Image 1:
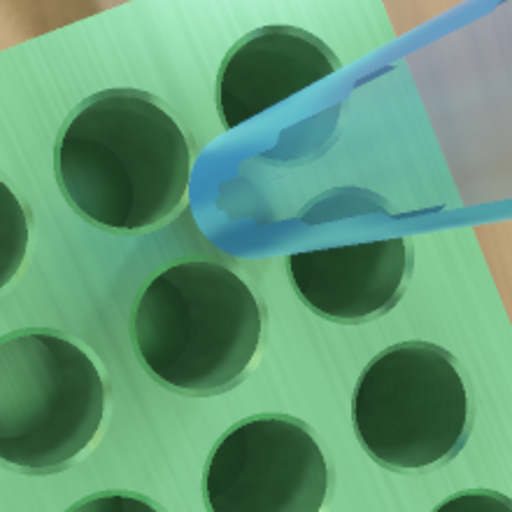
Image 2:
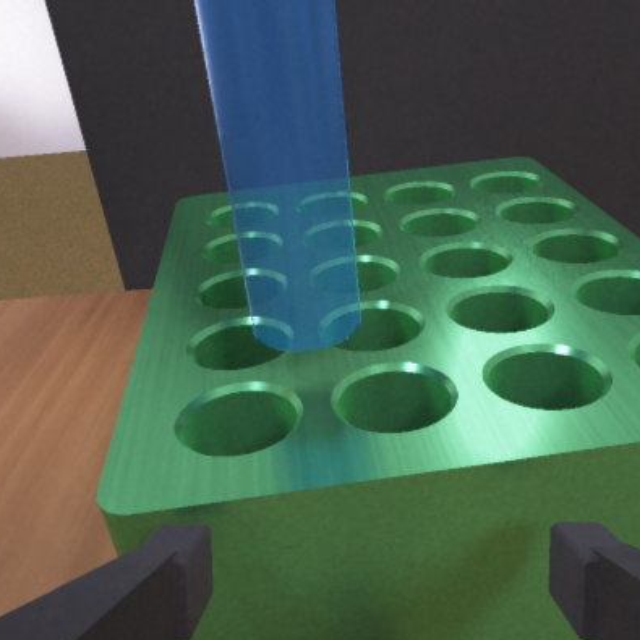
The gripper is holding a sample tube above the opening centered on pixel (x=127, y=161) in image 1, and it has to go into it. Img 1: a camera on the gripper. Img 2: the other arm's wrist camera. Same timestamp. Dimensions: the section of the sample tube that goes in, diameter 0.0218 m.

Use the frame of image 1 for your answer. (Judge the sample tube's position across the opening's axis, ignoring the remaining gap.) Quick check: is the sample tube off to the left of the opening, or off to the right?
It's off to the right.
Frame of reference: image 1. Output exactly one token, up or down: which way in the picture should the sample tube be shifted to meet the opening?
up
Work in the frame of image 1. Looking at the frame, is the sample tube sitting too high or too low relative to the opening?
Too low
